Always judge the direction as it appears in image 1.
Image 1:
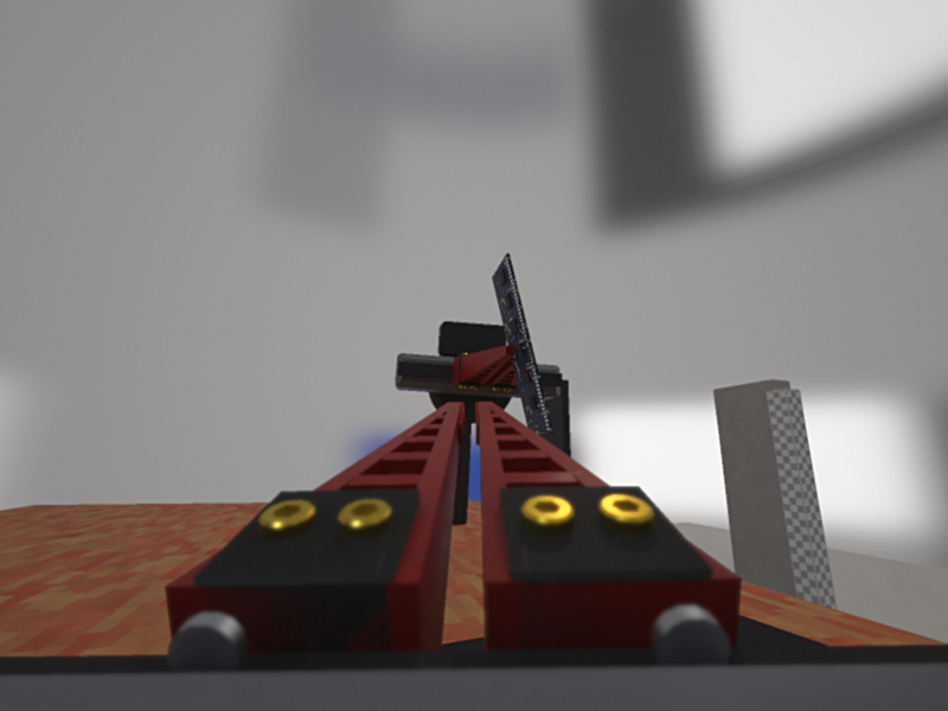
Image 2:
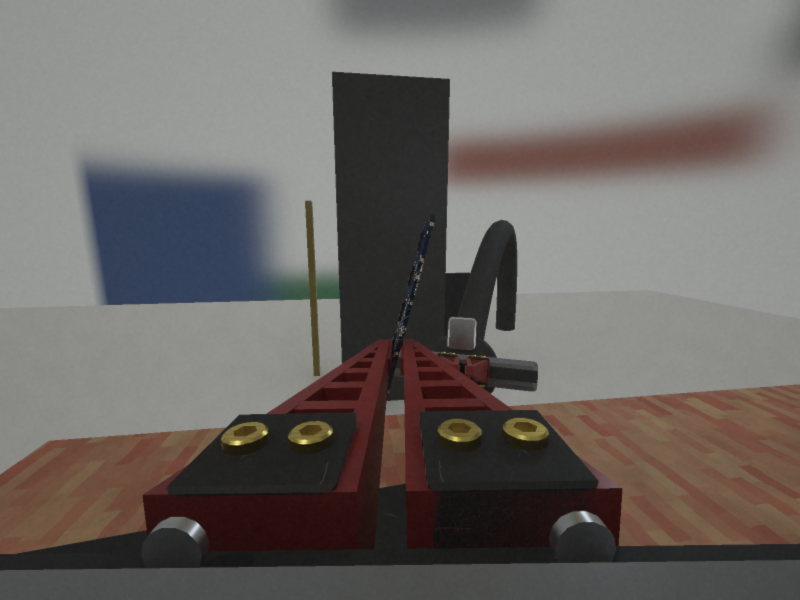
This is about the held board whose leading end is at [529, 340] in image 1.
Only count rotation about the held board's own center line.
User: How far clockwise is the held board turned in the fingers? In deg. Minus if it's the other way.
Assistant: -16

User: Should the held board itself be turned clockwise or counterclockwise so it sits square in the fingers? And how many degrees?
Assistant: Clockwise, 16°
